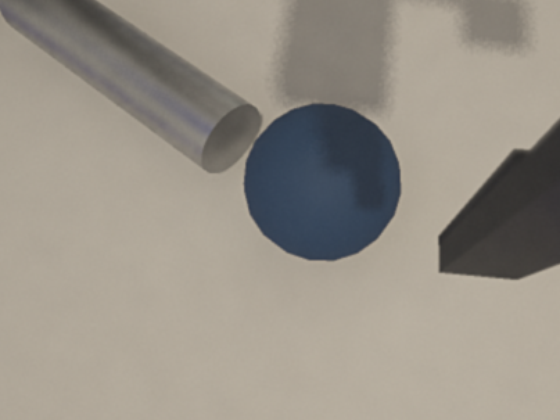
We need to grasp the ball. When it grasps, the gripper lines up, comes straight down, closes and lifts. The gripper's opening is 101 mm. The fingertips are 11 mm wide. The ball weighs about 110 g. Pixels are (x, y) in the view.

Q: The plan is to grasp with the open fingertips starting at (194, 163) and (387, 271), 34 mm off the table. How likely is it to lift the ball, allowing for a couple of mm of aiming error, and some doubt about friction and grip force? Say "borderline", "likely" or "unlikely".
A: borderline
